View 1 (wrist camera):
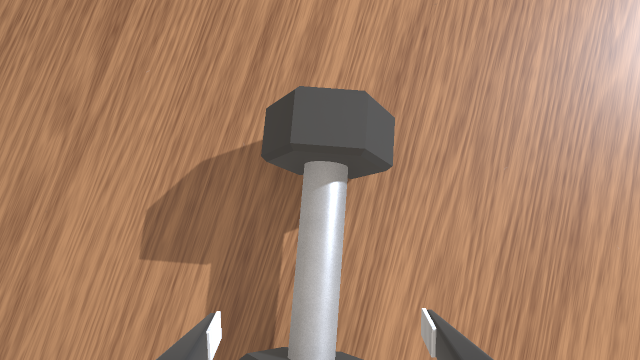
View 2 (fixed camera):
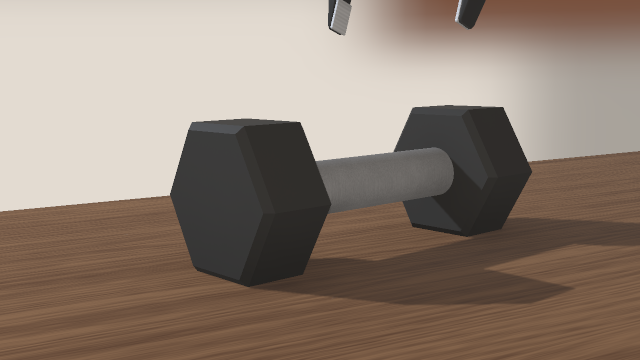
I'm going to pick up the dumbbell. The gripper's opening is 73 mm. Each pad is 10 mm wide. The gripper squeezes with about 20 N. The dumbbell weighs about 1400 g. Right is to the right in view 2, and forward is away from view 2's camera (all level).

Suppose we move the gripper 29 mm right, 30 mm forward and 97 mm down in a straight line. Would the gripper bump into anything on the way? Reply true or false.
true
